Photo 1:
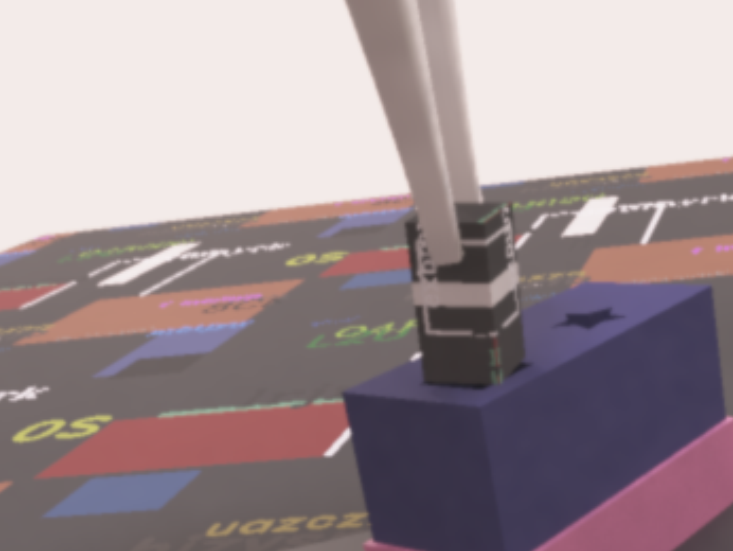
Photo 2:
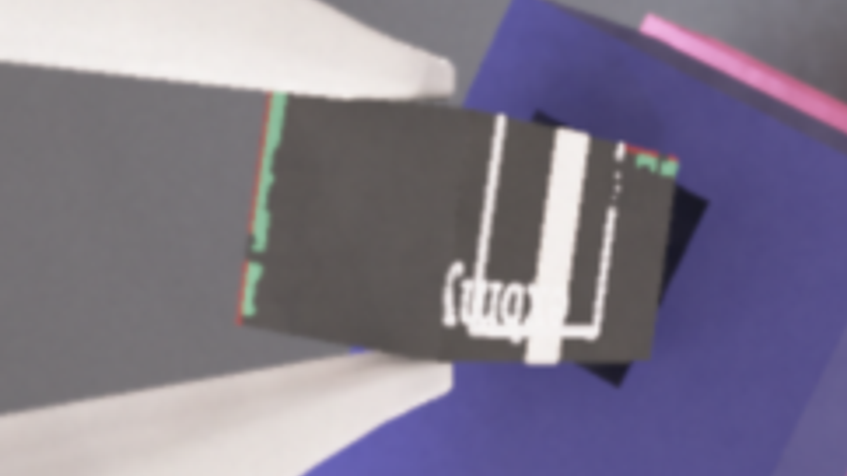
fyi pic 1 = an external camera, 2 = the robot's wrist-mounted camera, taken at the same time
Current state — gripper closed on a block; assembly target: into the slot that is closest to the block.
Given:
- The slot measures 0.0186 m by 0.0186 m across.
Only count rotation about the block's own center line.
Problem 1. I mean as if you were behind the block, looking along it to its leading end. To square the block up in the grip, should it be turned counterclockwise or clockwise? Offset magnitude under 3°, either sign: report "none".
counterclockwise

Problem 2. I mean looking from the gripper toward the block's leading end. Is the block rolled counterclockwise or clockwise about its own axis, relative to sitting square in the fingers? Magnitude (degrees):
6.3° clockwise
